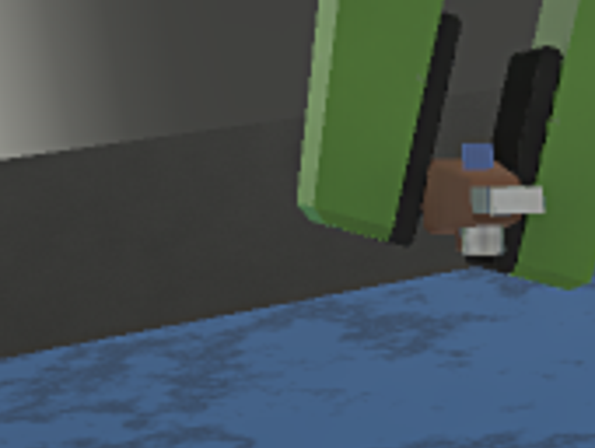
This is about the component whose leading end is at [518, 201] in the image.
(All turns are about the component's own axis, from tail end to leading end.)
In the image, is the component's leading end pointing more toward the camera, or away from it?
toward

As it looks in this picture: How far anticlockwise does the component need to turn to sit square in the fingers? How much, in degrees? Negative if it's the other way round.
-17
